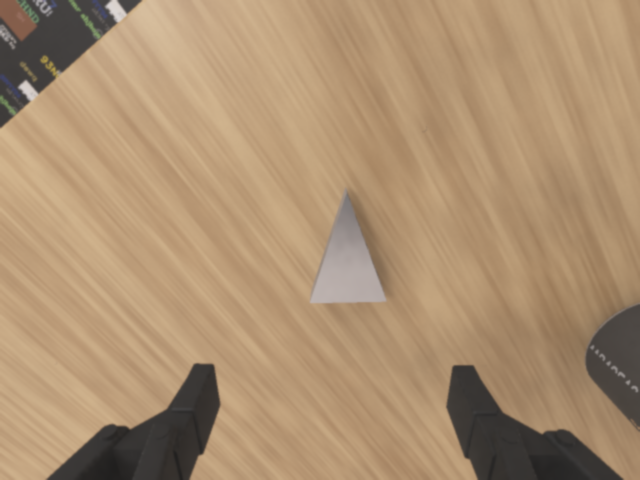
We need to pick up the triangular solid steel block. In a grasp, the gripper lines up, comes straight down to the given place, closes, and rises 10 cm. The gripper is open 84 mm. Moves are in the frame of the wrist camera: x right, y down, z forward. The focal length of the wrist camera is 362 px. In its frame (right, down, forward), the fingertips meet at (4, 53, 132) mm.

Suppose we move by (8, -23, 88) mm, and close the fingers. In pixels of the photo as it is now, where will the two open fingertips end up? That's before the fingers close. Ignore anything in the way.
(271, 289) and (410, 289)

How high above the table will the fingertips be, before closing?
5 mm

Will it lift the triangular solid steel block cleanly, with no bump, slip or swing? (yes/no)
yes

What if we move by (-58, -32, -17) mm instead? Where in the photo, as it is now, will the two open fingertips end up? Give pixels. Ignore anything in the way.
(20, 305) and (281, 305)

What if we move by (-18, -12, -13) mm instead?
(153, 364) and (406, 365)

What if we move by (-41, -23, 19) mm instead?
(134, 312) and (333, 313)

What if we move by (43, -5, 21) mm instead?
(334, 353) and (534, 354)

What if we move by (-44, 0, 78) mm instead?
(180, 331) and (324, 332)

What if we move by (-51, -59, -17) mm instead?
(43, 222) and (304, 220)

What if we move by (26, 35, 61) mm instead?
(298, 404) and (457, 405)

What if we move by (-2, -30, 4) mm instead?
(214, 301) and (438, 301)
